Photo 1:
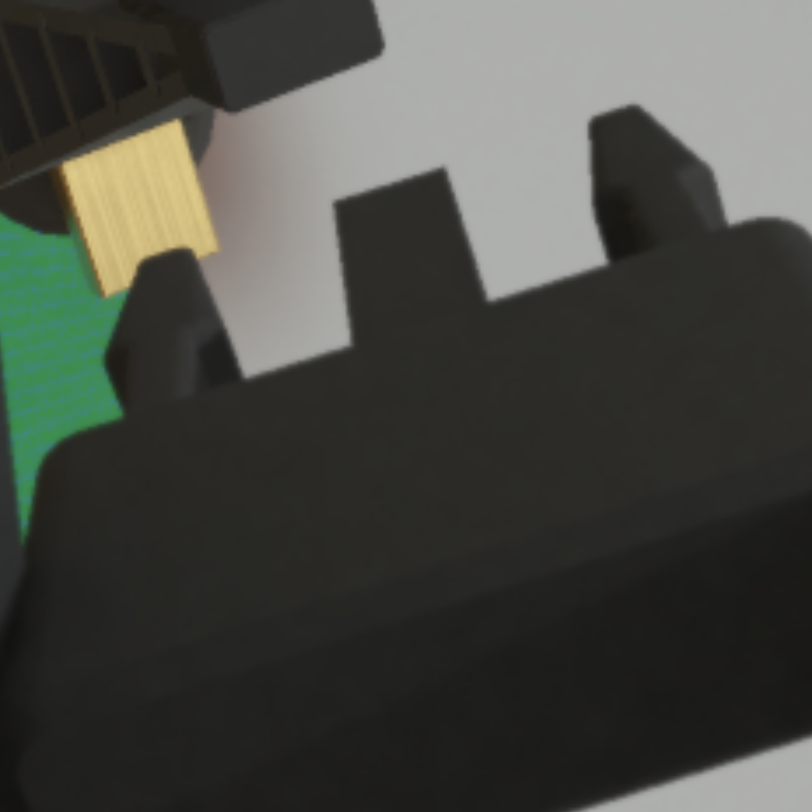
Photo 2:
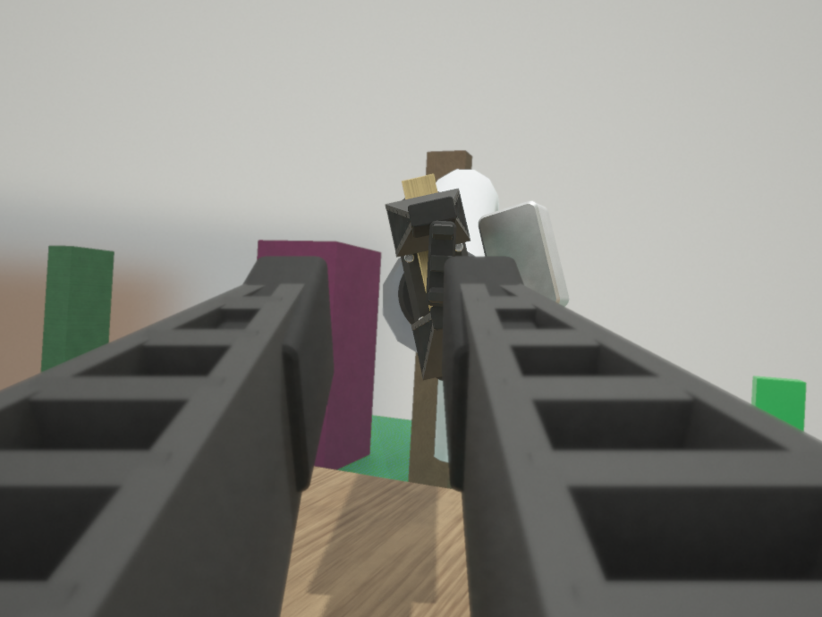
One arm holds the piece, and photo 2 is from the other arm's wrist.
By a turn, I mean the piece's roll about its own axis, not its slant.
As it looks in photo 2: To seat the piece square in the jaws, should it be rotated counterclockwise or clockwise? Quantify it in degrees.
Counterclockwise, 16°

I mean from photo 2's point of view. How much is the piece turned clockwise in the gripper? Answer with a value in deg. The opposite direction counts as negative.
16

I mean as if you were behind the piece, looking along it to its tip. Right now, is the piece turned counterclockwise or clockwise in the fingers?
Counterclockwise

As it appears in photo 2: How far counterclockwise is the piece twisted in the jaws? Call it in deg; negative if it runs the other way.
-16
